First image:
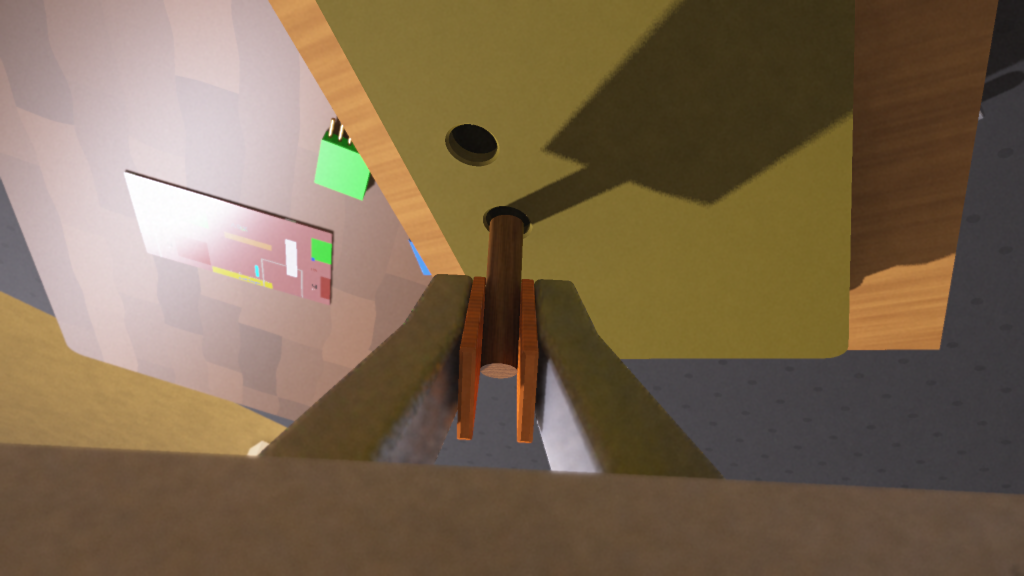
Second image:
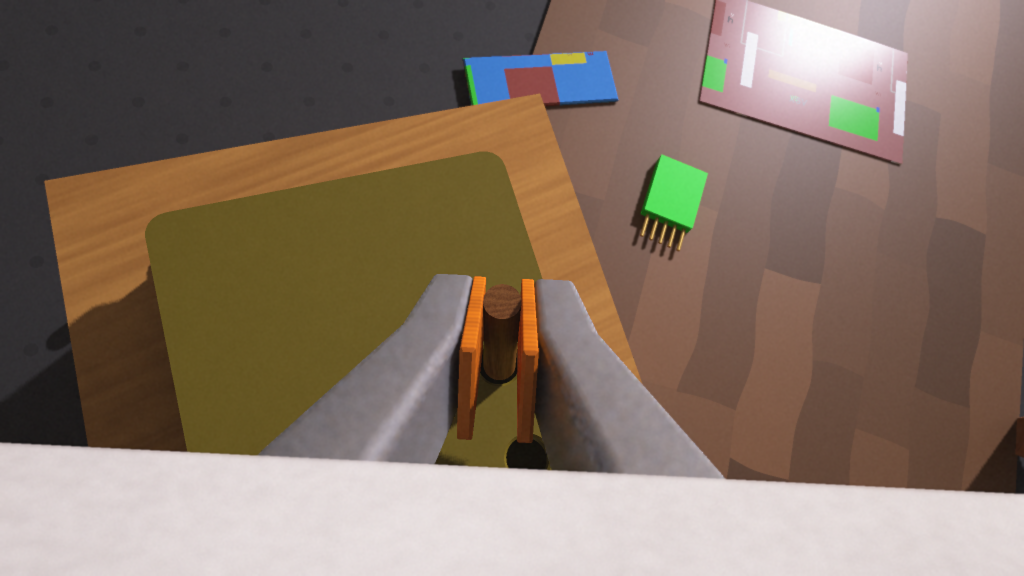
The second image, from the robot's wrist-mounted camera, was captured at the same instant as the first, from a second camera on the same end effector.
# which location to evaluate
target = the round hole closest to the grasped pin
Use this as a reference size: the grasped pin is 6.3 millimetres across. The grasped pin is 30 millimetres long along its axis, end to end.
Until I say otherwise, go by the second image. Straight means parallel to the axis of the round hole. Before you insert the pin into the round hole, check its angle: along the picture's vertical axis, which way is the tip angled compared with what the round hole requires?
Down
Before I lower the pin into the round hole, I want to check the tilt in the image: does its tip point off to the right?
Yes
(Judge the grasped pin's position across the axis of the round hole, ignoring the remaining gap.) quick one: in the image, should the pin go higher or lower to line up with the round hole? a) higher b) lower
a
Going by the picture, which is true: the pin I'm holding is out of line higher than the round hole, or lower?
lower
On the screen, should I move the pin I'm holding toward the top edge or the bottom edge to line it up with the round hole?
top
